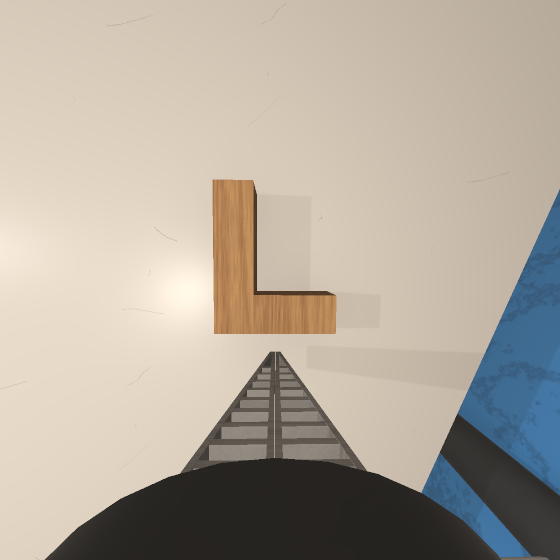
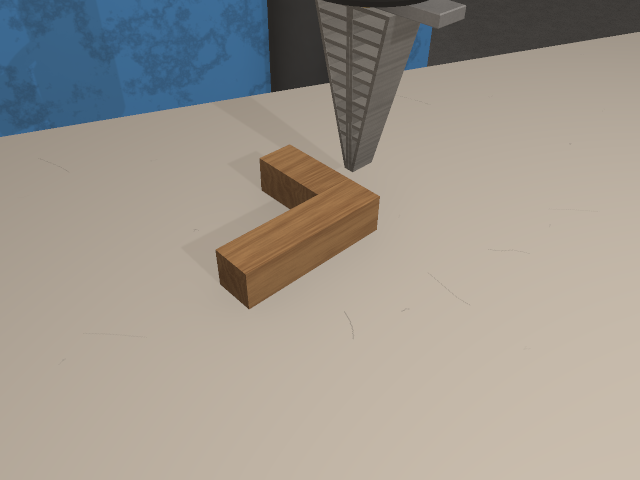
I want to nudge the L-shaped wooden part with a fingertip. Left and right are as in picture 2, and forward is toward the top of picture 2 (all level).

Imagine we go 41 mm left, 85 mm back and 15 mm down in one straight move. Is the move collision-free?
No
